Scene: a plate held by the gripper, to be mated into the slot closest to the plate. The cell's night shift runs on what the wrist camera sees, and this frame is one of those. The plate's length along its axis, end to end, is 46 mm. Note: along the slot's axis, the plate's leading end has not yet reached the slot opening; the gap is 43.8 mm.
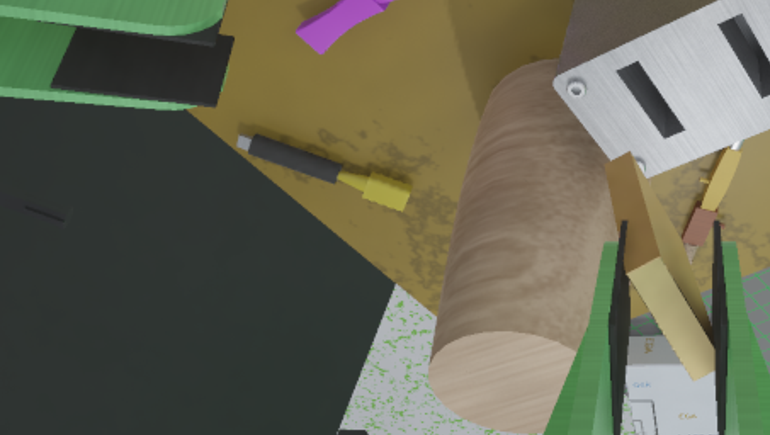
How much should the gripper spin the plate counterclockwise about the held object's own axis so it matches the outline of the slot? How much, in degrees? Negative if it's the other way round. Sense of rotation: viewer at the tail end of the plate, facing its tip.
4
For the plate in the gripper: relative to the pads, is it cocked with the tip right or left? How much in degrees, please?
9° left
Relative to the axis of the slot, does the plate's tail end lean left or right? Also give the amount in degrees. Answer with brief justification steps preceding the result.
Tip at [643, 202]
30 mm back along its center line: [663, 271]
If it were straight, that would be at [634, 310]
The difference has a component of 25.1 px right
At about 5.29 px/mm, that's 25.1 / 5.29 = 4.7 mm
Its tail end leans asin(4.7 / 30) = 9° that way, so its tip points left
=> 9° right
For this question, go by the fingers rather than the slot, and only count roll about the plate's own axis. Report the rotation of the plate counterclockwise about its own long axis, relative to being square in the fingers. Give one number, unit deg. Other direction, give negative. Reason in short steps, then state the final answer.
Across its tip, its midline runs from [631, 209] to [656, 196]
Square in the fingers, that would run from [629, 203] to [658, 201]
So it's rolled about 26° counterclockwise
=> 26
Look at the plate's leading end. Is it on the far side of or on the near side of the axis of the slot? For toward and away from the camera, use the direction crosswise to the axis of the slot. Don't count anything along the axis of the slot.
Near side
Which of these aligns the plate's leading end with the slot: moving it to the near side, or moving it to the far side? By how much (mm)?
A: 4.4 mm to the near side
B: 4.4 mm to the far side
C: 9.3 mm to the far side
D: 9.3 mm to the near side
B
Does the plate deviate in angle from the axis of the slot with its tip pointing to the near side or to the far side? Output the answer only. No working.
Far side
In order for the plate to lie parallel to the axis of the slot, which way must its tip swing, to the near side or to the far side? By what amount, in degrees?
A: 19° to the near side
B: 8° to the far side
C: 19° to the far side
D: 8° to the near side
A
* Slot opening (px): [651, 101]
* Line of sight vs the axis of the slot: 36°
